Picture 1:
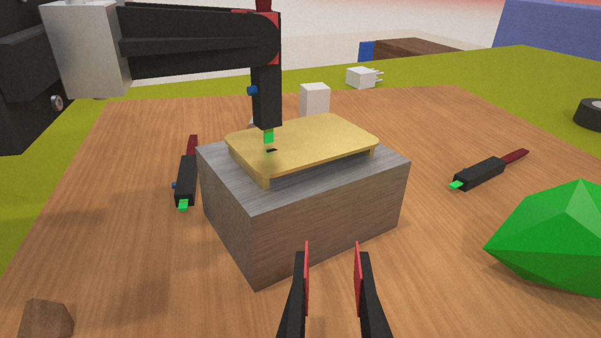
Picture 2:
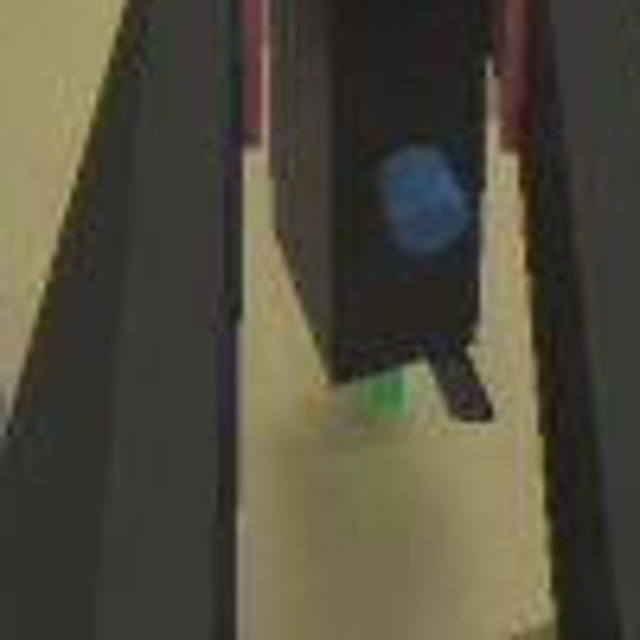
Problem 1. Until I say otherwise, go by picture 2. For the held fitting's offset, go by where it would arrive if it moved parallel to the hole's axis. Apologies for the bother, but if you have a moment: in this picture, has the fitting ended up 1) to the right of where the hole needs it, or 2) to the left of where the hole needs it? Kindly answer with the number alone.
2
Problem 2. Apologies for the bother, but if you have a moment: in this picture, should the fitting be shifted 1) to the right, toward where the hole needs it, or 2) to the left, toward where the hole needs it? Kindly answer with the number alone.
1
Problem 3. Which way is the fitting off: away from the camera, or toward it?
toward
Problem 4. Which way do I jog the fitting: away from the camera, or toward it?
away
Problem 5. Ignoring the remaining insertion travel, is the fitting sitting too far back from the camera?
No.
